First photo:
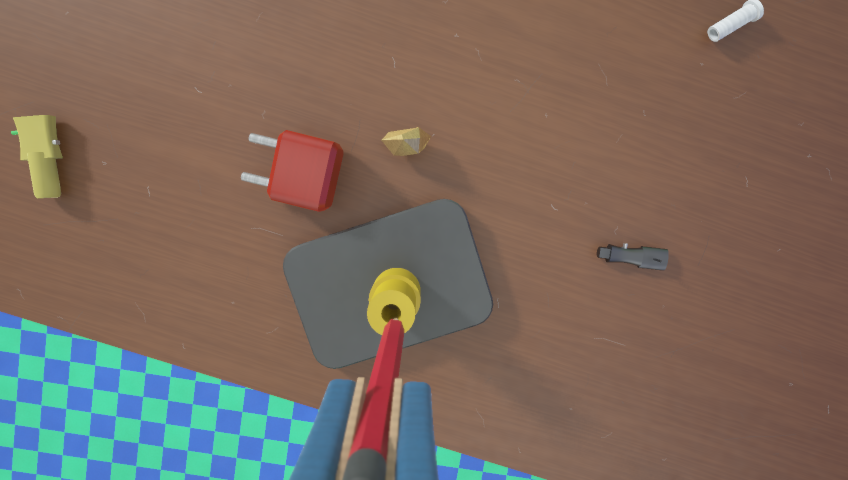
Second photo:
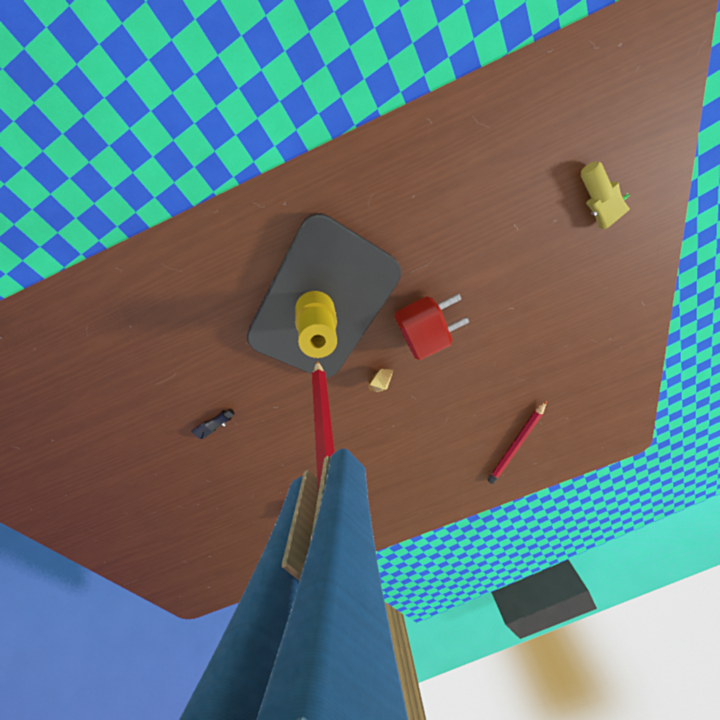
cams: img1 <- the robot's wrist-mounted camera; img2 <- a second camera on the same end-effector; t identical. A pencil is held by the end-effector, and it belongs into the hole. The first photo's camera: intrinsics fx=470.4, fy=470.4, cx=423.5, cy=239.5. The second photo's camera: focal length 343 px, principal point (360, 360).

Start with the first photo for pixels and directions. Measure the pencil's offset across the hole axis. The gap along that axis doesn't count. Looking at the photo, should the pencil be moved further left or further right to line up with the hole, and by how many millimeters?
Further left, 2.6 mm
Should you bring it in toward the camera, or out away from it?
Out away from it
